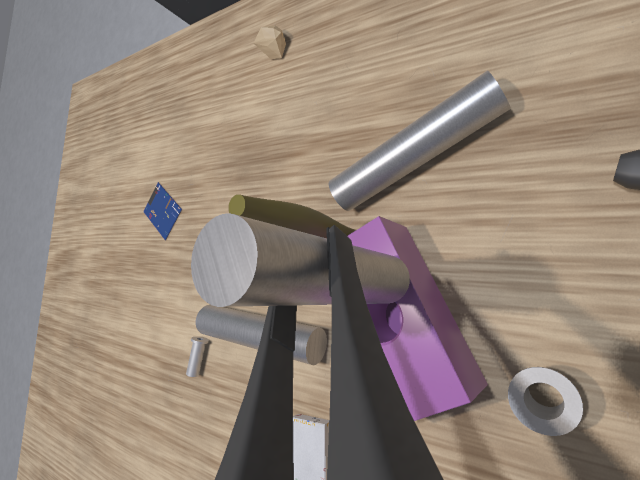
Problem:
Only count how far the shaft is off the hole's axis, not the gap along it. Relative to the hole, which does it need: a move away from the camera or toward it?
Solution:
away

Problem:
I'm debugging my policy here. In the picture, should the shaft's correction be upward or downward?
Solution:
Downward

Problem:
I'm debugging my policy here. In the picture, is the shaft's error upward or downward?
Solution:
Upward
